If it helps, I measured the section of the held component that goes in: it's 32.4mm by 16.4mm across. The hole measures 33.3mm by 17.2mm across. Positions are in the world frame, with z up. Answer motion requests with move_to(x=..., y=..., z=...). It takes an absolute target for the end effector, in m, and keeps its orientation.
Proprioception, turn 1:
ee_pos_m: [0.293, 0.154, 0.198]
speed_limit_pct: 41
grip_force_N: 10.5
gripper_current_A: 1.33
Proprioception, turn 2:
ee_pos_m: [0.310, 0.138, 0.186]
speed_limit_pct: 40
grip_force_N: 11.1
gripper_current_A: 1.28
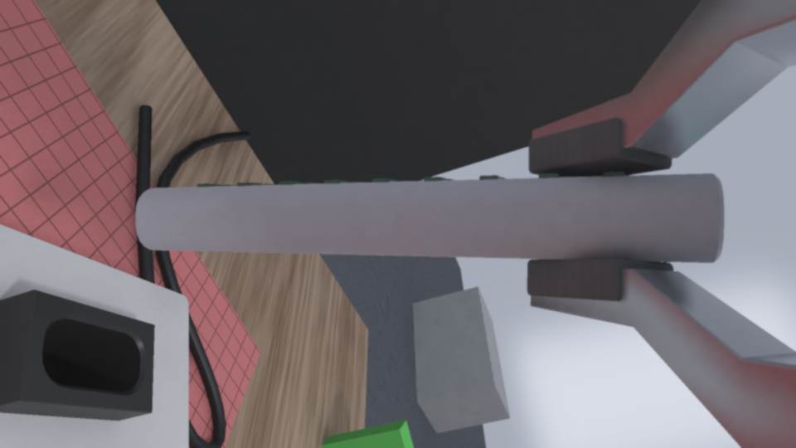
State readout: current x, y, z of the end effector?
[0.310, 0.138, 0.186]

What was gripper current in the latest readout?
1.28 A

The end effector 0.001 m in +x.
move_to(x=0.311, y=0.138, z=0.186)

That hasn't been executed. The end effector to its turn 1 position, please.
move_to(x=0.293, y=0.154, z=0.198)

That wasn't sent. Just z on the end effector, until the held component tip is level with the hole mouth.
move_to(x=0.310, y=0.138, z=0.158)
